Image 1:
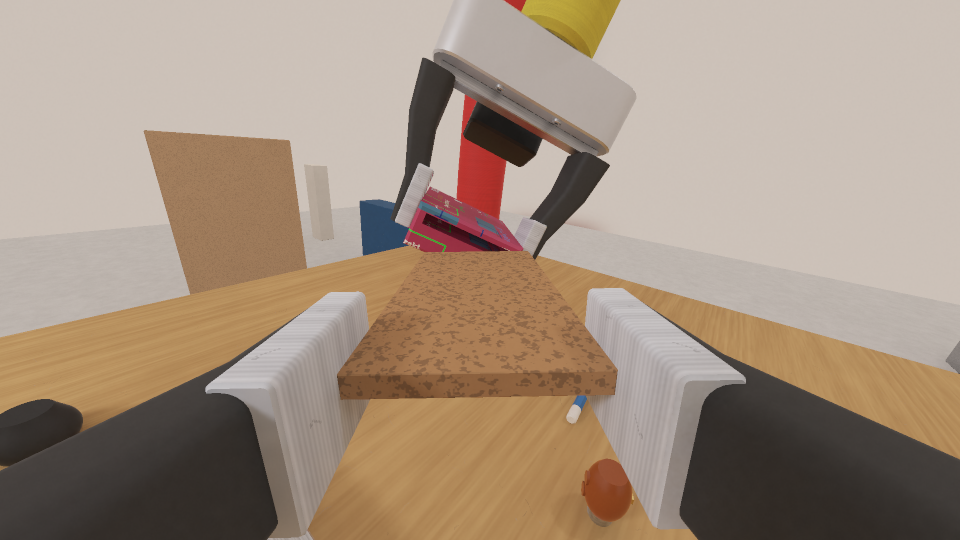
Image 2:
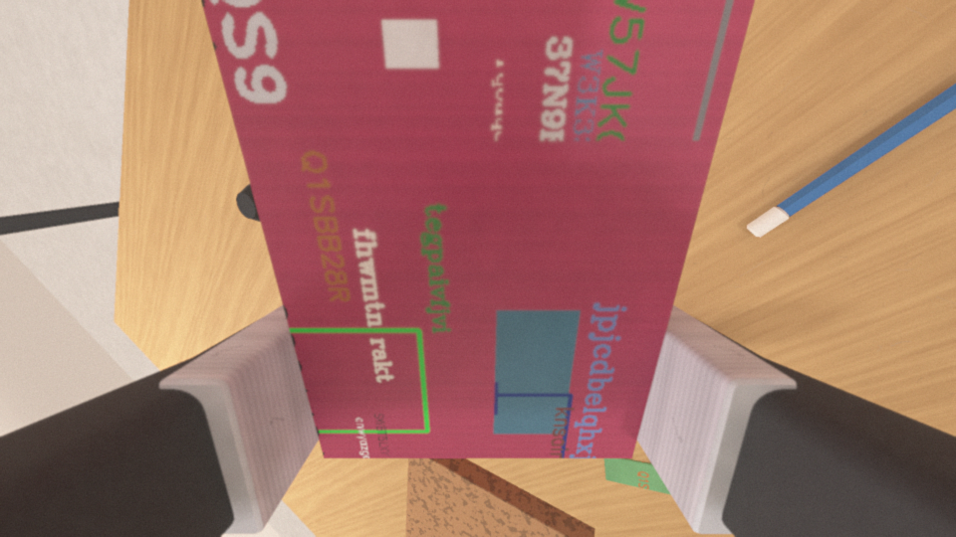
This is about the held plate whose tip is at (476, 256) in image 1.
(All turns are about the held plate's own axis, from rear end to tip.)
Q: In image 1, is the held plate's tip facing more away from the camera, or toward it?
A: away
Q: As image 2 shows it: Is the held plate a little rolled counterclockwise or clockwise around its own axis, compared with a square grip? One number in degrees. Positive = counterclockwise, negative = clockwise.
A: 0
